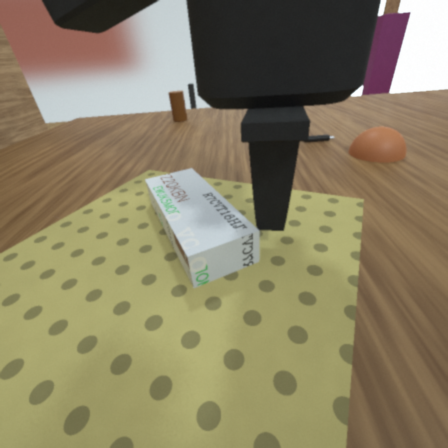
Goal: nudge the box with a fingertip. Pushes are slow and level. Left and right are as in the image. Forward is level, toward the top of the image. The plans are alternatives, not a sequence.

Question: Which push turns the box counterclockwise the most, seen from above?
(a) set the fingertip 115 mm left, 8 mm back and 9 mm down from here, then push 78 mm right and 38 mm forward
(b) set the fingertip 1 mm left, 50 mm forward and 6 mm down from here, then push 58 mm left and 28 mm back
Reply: (a)

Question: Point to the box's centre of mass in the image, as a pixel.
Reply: (192, 213)

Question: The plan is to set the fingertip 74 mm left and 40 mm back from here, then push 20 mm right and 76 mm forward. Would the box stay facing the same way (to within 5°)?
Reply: No.

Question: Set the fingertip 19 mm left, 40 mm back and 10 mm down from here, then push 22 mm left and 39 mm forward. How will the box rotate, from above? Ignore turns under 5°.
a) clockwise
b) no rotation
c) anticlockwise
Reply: b

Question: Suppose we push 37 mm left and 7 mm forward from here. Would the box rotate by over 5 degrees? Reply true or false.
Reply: true
